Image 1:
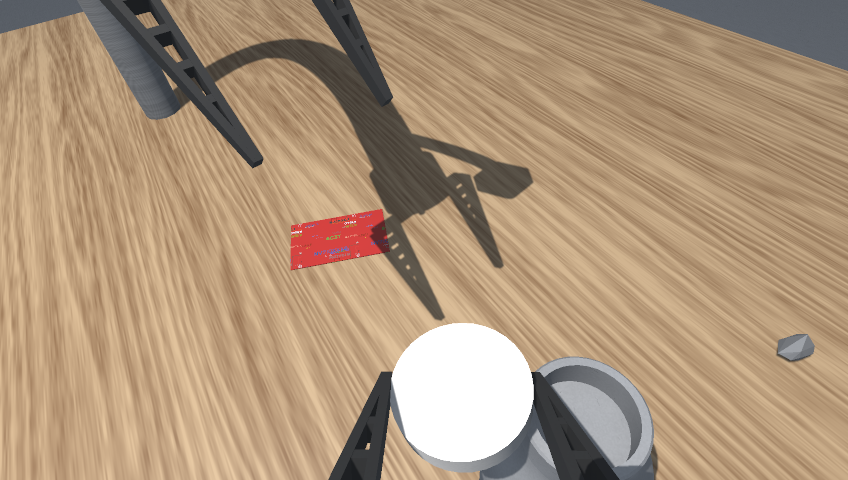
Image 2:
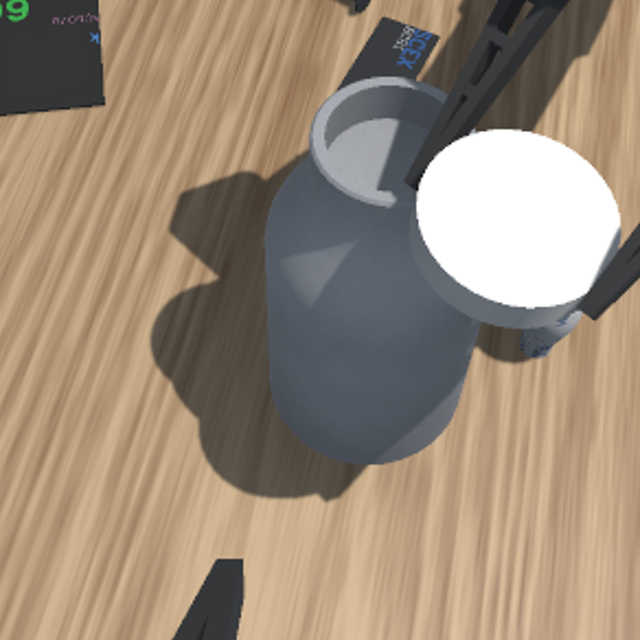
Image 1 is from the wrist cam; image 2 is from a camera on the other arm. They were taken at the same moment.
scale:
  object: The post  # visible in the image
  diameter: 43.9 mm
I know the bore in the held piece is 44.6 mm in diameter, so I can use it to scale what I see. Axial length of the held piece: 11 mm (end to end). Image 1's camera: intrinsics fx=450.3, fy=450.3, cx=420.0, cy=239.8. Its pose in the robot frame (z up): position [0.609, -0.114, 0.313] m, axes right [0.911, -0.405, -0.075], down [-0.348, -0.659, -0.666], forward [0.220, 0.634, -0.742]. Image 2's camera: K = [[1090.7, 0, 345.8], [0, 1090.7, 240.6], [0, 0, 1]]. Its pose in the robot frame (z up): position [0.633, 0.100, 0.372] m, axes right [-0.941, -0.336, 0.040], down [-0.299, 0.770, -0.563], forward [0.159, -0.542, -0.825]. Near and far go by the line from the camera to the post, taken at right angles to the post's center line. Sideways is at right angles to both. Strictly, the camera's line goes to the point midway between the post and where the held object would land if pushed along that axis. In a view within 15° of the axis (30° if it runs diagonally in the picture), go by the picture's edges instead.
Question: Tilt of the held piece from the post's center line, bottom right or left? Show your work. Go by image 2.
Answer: Bottom at (508, 238)
10 mm back along its center line: (518, 217)
If it were straight, that would be at (515, 214)
The difference has a component of 3.5 px right
At about 4.32 px/mm, that's 3.5 / 4.32 = 0.8 mm
Its rear end leans asin(0.8 / 10) = 5° that way, so its bottom points left
Final answer: Left
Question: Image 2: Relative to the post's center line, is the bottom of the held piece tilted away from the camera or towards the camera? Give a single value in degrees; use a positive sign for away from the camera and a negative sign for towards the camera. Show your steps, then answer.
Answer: Bottom at (508, 238)
10 mm back along its center line: (518, 217)
If it were straight, that would be at (515, 214)
The difference has a component of 2.0 px towards the camera
At about 3.42 px/mm, that's 2.0 / 3.42 = 0.6 mm
Its rear end leans asin(0.6 / 10) = 3° that way, so its bottom points away from the camera
Final answer: 3
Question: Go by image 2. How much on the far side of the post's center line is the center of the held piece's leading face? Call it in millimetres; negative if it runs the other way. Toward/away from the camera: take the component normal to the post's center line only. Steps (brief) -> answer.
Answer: Image 2: bottom at (508, 238), post at (393, 137)
Image 1: bottom at (463, 398), post at (586, 413)
Let g be the gap along the axis, d the offset away from image 2's camera, and s the offset to the right in image 2
s ≈ 32.8 mm
In image 2 it looks -21.1 mm out along the axis: 0.64 g + 0.76 d - 0.07 s = -21.1
In image 1 it looks -36.7 mm across the axis (right is positive): 0.93 d - 0.36 s = -36.7
Solving: g = 2.4 mm, d = -26.8 mm
Final answer: -26.8
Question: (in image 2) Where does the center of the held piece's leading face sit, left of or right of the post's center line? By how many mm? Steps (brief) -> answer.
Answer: Bottom at (508, 238), post at (393, 137)
Gap along the axis ≈ 2.5 mm
Pushed straight on, it lands at (506, 244)
Its miss has a component of 130.8 px right
Scale that way ≈ 3.99 px/mm
Offset = 130.8 / 3.99 = 32.8 mm
Final answer: Right, 32.8 mm
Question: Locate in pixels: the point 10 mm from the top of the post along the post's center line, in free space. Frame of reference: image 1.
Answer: (592, 401)
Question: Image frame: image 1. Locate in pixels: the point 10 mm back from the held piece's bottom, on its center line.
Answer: (460, 386)
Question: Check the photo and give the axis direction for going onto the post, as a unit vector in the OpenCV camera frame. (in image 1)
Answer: [0.08, 0.67, 0.74]
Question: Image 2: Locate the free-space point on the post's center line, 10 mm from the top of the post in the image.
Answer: (396, 111)
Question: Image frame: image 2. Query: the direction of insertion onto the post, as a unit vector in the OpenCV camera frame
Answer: [-0.04, 0.56, 0.83]
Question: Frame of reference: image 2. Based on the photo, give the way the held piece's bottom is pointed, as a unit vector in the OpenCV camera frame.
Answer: [-0.11, 0.50, 0.86]
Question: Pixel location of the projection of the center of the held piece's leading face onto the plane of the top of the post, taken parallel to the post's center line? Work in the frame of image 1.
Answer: (463, 401)
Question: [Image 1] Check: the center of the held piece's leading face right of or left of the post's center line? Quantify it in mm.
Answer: Left, 41.1 mm
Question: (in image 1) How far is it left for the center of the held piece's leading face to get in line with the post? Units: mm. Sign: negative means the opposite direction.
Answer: -41.1
